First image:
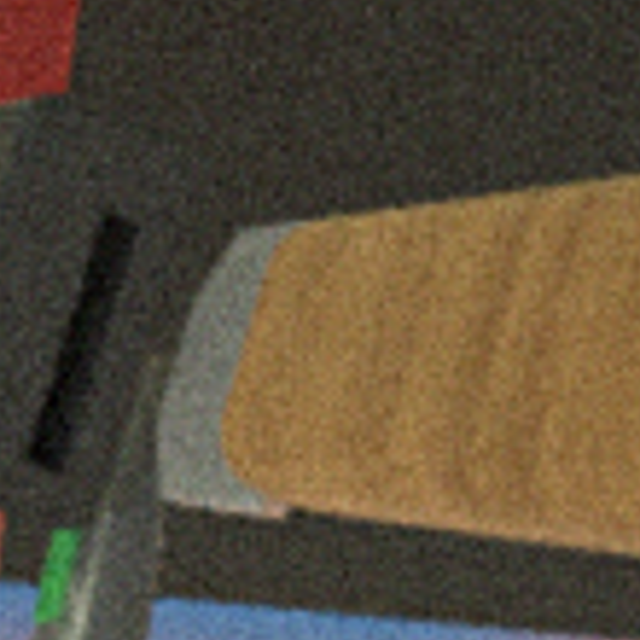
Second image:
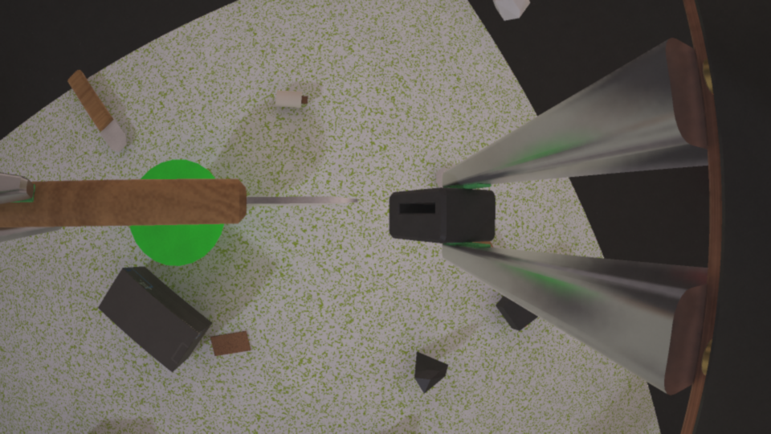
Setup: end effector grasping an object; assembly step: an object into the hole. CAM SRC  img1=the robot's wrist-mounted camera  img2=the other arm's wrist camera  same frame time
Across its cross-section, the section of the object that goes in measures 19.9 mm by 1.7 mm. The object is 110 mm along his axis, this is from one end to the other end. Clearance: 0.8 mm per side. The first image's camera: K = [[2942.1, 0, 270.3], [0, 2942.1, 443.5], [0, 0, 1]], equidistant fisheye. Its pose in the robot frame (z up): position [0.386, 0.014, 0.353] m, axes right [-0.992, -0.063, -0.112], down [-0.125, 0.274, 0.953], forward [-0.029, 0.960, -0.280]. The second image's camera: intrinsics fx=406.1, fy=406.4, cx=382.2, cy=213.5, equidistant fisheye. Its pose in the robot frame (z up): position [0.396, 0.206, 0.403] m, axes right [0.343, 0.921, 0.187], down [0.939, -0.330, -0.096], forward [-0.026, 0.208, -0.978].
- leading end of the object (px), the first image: [180, 366]
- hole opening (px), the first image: [83, 342]
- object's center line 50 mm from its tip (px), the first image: [422, 366]
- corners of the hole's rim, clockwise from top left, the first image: [105, 210], [142, 223], [62, 474], [25, 462]
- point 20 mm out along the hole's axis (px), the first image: [153, 348]
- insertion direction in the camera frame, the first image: [-0.32, -0.06, 0.95]
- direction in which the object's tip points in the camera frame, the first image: [-0.31, -0.02, 0.95]
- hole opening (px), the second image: [415, 208]
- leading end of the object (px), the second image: [351, 201]
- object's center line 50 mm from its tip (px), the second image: [173, 202]
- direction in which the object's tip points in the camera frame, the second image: [0.90, -0.01, 0.43]
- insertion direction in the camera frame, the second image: [0.89, 0.01, 0.46]
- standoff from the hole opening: 22.4 mm
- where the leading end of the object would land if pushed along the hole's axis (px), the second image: [416, 202]
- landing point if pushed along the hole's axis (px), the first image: [100, 358]
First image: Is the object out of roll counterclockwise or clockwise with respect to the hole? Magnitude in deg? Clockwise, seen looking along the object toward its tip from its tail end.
counterclockwise, 1°
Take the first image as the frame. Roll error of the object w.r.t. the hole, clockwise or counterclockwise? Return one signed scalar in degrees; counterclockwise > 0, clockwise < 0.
1
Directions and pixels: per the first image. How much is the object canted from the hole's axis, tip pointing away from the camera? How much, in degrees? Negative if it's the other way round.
1
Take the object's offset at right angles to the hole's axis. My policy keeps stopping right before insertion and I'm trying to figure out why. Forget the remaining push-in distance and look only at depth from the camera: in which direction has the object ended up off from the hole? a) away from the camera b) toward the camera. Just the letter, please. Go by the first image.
a
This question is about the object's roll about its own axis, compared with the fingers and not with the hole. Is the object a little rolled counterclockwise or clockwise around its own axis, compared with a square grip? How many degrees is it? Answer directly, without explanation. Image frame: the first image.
clockwise, 17°
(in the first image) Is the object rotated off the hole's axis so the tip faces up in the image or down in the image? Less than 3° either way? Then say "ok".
ok
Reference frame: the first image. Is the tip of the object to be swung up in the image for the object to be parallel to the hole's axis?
yes
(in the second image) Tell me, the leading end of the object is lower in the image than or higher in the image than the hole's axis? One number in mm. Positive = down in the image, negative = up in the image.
-1.7
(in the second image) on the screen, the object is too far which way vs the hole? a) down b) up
b
